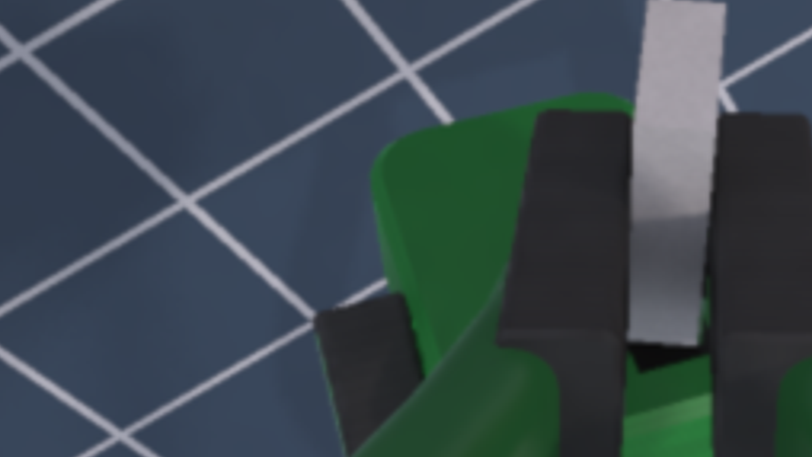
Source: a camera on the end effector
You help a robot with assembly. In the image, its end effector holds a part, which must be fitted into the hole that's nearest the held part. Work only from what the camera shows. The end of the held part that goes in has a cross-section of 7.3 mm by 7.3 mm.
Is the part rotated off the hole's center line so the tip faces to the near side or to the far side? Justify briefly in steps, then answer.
Tip at (665, 316)
30 mm back along its center line: (677, 123)
If it were straight, that would be at (669, 90)
The difference has a component of 30.3 px to the near side
At about 8.22 px/mm, that's 30.3 / 8.22 = 3.7 mm
Its rear end leans asin(3.7 / 30) = 7° that way, so its tip points to the far side
=> Far side

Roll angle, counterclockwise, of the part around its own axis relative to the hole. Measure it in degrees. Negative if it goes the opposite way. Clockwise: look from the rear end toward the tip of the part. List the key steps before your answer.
Across its tip, its midline runs from (636, 314) to (695, 319)
Matched to the hole, that would run from (637, 324) to (693, 309)
So it's rolled about 24° clockwise
=> -24

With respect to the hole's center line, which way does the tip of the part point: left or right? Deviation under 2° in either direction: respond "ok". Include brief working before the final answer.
Tip at (665, 316)
30 mm back along its center line: (677, 123)
If it were straight, that would be at (669, 90)
The difference has a component of 8.6 px right
At about 11.92 px/mm, that's 8.6 / 11.92 = 0.7 mm
Its rear end leans asin(0.7 / 30) = 1° that way, so its tip points left
=> ok

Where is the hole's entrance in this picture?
(665, 331)

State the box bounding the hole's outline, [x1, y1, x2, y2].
[611, 289, 720, 374]

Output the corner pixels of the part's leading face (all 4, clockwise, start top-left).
(638, 289), (697, 294), (693, 344), (633, 339)

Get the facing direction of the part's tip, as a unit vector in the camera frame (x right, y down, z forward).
[-0.03, 0.63, 0.78]

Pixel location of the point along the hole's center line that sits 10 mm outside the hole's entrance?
(666, 263)

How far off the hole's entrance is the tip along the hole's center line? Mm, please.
2.1 mm

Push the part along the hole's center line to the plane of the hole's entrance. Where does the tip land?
(665, 330)

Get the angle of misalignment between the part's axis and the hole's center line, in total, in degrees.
7°
